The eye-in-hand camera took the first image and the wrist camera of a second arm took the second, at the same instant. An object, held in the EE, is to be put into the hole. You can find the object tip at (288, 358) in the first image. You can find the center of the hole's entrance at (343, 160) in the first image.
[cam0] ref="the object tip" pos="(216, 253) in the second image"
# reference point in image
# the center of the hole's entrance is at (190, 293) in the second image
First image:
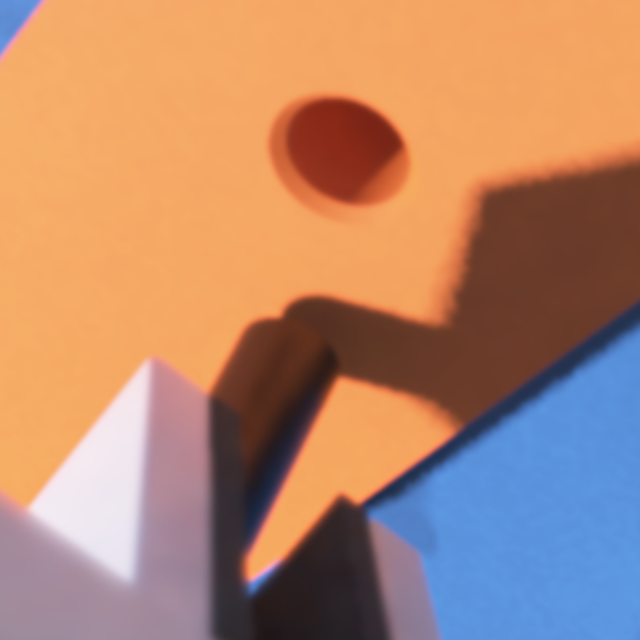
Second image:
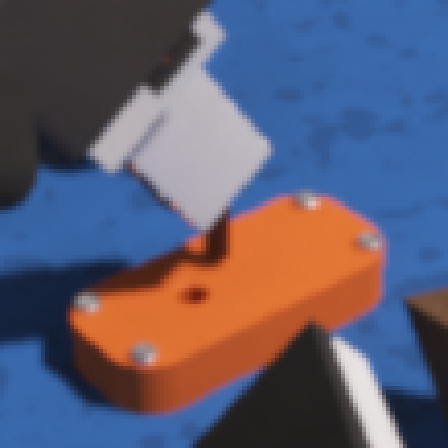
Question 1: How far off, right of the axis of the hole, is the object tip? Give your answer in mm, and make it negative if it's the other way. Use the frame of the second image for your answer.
+5.8
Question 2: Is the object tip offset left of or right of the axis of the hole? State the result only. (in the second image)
right
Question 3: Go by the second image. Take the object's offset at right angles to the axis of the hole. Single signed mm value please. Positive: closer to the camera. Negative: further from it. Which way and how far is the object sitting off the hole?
-10.8
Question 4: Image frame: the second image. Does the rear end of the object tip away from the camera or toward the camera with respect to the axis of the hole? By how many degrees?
1° away
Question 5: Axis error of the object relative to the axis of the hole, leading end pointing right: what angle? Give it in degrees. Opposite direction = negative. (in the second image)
-1
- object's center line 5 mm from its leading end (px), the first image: (255, 420)
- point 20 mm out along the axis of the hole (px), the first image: (198, 427)
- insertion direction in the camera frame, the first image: [0.37, -0.74, 0.56]
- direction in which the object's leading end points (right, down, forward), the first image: [0.38, -0.74, 0.55]
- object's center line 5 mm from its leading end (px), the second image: (216, 234)
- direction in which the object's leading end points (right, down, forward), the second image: [0.07, 0.78, 0.62]
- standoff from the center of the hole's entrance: 2.5 mm
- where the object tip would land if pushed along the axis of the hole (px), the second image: (216, 262)
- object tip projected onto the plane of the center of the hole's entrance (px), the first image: (303, 329)
